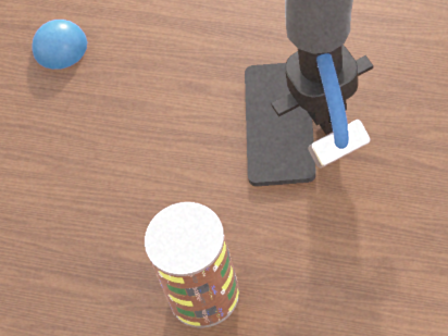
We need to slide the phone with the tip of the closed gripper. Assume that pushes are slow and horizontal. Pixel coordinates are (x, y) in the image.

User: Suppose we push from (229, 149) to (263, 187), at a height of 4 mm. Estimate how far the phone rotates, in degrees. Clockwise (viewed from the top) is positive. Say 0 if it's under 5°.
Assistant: -11
